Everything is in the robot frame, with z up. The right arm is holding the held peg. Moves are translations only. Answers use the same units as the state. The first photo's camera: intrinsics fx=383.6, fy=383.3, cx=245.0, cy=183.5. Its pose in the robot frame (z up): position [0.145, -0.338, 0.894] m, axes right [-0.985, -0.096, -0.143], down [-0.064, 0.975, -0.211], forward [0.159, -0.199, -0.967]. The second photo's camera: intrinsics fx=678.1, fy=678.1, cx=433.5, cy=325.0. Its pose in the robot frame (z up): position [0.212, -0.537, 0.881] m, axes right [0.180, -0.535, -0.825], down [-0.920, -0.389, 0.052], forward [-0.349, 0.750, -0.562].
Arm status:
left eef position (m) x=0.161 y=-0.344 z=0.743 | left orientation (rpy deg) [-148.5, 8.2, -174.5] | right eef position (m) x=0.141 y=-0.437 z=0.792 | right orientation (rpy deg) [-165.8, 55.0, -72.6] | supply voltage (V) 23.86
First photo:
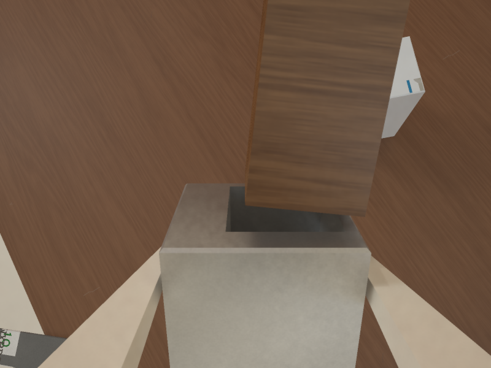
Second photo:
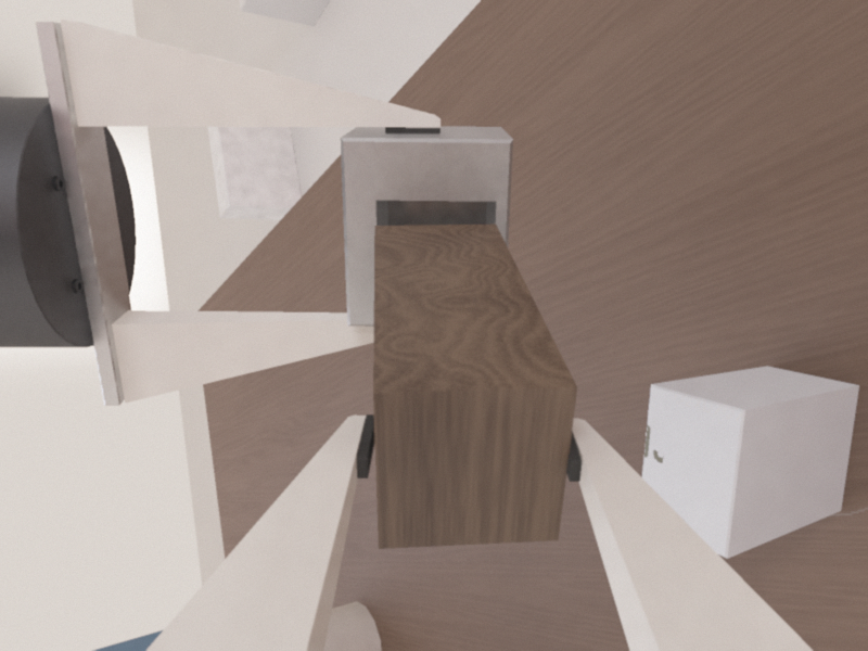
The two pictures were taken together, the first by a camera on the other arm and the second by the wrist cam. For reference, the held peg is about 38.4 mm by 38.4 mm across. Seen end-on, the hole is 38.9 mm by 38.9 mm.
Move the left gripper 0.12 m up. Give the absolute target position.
x=0.161 y=-0.344 z=0.863
